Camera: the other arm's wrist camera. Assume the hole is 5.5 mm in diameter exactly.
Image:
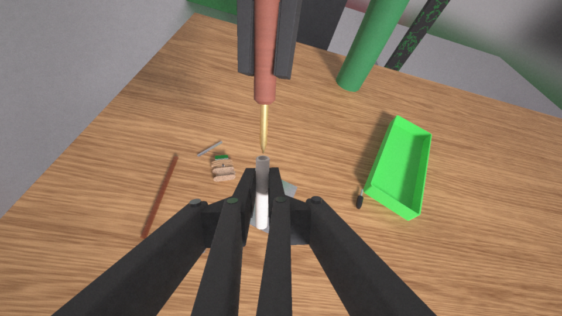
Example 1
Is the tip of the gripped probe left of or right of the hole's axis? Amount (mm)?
0.0 mm
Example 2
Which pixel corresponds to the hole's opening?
(262, 158)
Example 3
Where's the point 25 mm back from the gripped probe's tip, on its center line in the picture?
(264, 111)
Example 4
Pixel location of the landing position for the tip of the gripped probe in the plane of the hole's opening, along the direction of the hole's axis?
(262, 157)
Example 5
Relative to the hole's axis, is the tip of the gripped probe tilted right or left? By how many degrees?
0°
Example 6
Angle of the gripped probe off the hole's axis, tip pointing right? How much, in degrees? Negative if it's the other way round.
0
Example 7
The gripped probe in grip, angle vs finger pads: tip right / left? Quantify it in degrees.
0°
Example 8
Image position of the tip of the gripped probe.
(263, 153)
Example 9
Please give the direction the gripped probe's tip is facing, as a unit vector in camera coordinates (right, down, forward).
[-0.07, 0.90, 0.43]
